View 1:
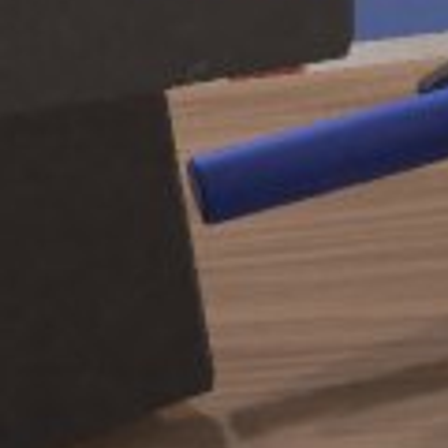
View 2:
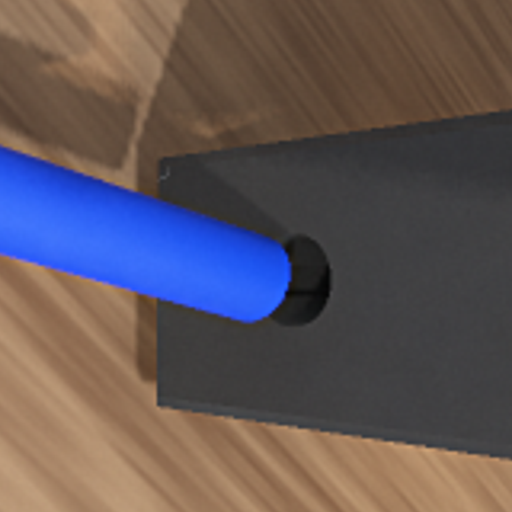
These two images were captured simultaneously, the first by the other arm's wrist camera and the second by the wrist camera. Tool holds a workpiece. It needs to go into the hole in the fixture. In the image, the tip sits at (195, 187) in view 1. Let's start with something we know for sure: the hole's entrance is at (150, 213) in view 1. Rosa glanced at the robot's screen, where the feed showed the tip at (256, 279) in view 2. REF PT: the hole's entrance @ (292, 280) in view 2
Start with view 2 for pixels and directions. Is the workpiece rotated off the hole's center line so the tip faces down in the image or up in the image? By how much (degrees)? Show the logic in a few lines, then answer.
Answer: Tip at (256, 279)
30 mm back along its center line: (44, 214)
If it were straight, that would be at (29, 278)
The difference has a component of 64.2 px up in the image
At about 10.68 px/mm, that's 64.2 / 10.68 = 6.0 mm
Its back end leans asin(6.0 / 30) = 12° that way, so its tip points down in the image
So: down, 12°

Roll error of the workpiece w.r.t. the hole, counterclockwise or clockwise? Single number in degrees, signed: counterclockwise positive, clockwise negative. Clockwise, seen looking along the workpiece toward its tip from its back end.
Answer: 1

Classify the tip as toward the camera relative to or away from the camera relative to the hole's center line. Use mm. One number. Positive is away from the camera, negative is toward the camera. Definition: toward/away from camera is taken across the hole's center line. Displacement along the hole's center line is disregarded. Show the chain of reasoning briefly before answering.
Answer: View 2: tip at (256, 279), hole at (292, 280)
View 1: tip at (195, 187), hole at (150, 213)
Let g be the gap along the axis, d the offset away from view 2's camera, and s the offset downward in view 2
s ≈ -0.1 mm
In view 2 it looks 3.6 mm out along the axis: 0.65 g + 0.76 d = 3.6
In view 1 it looks 7.6 mm out along the axis: 0.94 g - 0.09 d - 0.34 s = 7.6
Solving: g = 7.9 mm, d = -2.0 mm
So: -2.0

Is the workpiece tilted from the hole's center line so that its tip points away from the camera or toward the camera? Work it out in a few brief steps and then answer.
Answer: If it were straight, the workpiece would be seen about 43° from end-on
It's seen about 41° from end-on
Its back end leans 43 - 41 = 2° toward the camera, so its tip points away from the camera
So: away

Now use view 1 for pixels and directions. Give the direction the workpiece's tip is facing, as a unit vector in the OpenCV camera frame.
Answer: [-0.94, 0.24, -0.23]

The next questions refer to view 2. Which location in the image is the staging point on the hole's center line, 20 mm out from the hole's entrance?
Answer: (158, 279)

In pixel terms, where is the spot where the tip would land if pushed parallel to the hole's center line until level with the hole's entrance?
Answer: (306, 279)

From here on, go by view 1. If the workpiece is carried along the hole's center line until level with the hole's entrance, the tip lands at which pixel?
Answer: (148, 200)

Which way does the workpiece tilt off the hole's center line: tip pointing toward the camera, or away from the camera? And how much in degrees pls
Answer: away, 12°
